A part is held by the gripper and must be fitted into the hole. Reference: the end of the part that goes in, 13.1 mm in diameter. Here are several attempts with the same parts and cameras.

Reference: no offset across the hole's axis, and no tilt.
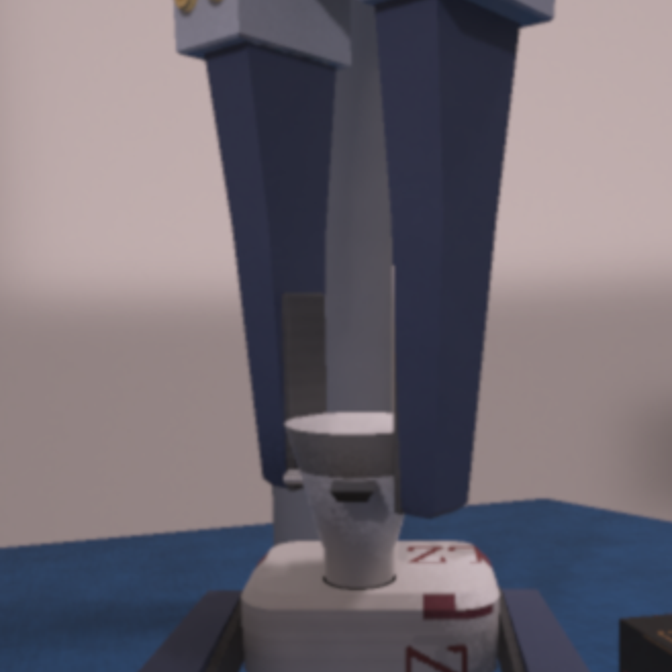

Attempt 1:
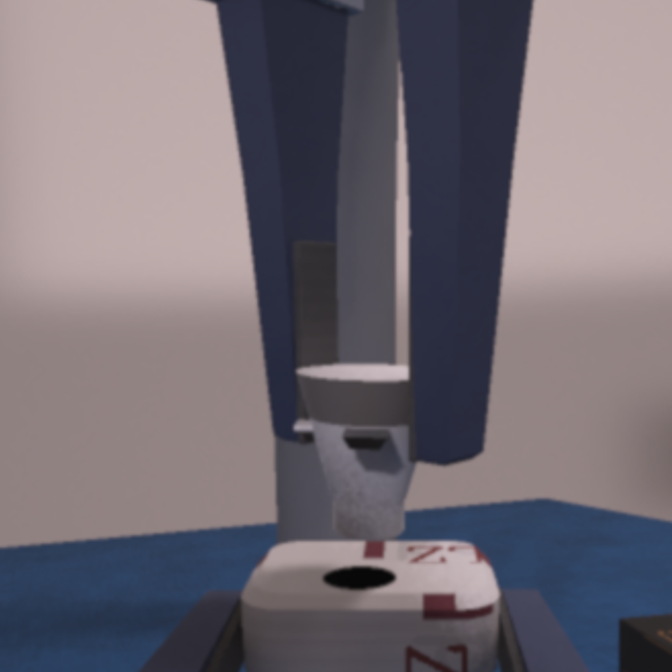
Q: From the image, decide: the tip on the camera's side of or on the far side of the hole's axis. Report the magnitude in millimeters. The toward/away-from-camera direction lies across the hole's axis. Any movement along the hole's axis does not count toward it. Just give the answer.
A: 0 mm

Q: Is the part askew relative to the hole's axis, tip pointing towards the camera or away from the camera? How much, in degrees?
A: away, 1 degree

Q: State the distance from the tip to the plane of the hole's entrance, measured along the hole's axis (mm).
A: 9 mm

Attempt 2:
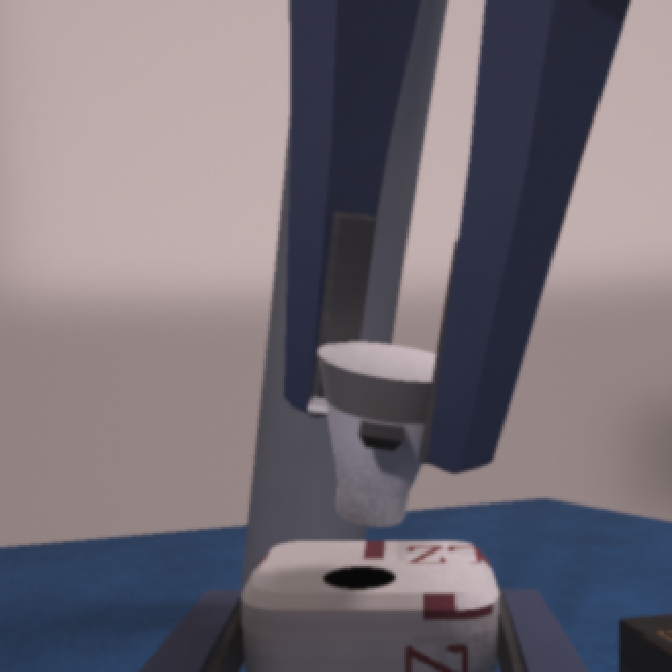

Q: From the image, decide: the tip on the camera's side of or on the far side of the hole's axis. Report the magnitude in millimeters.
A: far side, 2 mm

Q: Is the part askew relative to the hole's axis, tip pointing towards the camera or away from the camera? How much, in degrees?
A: away, 9 degrees

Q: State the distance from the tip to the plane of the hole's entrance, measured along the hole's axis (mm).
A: 12 mm

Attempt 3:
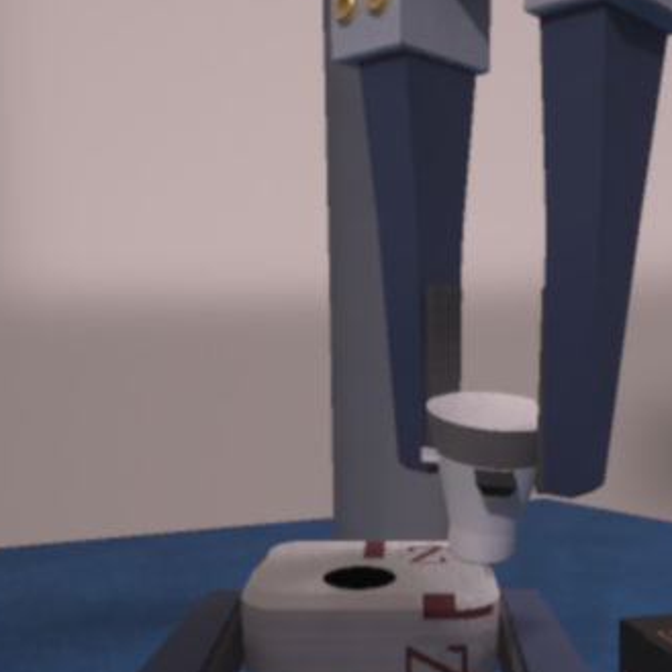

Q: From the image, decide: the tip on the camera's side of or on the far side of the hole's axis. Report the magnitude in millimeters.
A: far side, 13 mm

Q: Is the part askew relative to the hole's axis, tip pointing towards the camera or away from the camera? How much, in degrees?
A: away, 8 degrees

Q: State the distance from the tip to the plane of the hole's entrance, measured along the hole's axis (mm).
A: 2 mm

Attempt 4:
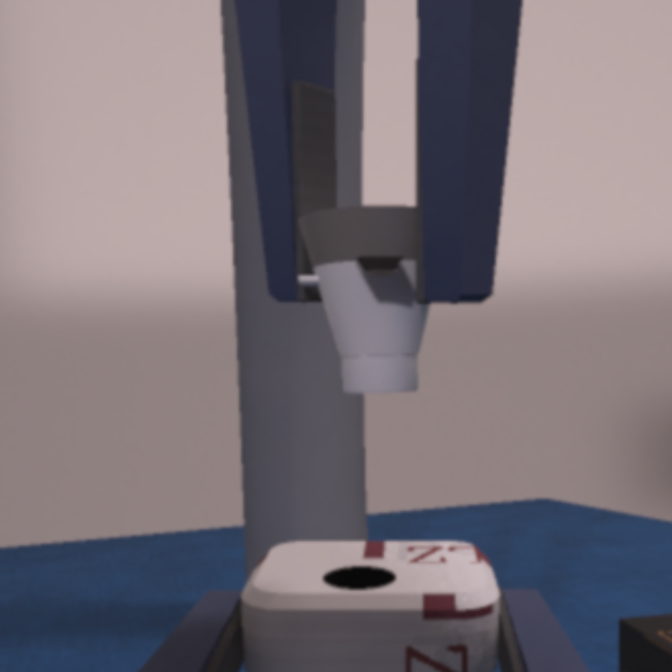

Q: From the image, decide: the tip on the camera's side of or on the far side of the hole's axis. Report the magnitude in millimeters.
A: camera's side, 3 mm

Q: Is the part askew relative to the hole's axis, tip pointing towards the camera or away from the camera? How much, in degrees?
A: towards, 5 degrees

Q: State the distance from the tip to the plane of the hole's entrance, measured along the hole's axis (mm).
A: 35 mm

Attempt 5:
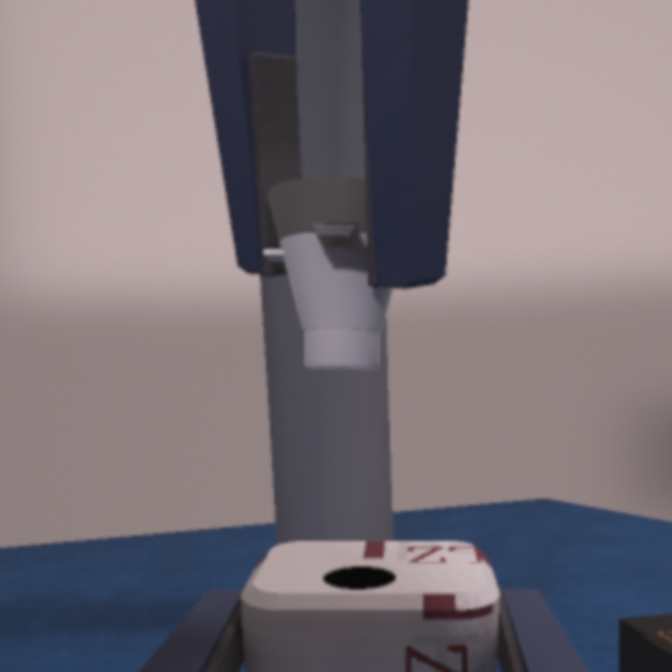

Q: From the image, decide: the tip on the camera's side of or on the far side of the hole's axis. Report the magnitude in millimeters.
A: camera's side, 1 mm

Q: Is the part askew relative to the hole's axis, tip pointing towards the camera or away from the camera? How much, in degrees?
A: towards, 8 degrees

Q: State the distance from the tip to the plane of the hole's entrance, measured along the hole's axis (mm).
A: 39 mm

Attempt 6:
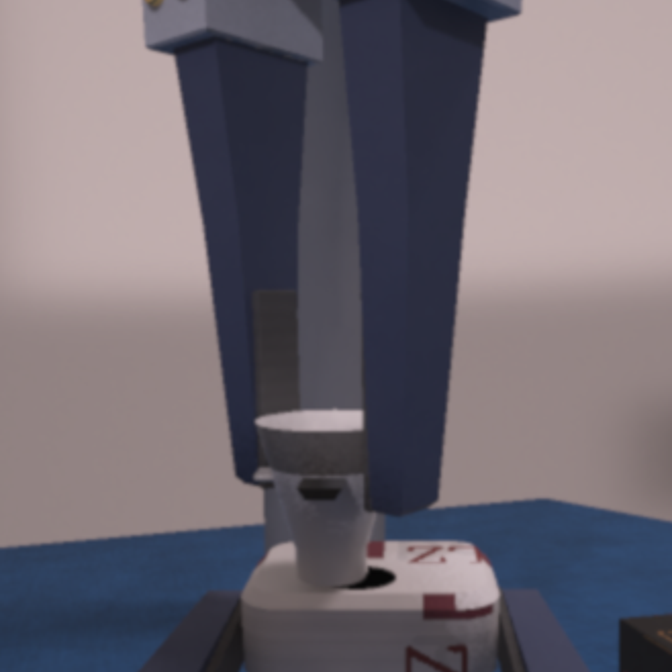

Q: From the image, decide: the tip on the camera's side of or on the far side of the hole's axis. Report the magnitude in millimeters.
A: 0 mm

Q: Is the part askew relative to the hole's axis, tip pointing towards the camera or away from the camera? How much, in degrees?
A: 0 degrees

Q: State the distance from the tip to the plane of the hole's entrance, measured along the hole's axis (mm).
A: 1 mm

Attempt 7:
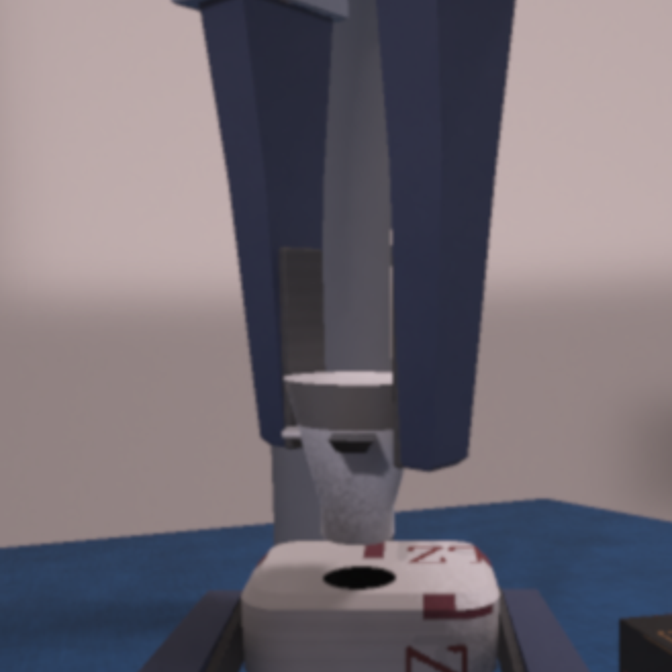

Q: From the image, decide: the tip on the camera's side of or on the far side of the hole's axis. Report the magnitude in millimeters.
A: 0 mm

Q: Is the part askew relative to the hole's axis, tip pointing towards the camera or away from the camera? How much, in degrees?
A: towards, 1 degree

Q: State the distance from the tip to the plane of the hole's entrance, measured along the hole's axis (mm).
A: 8 mm
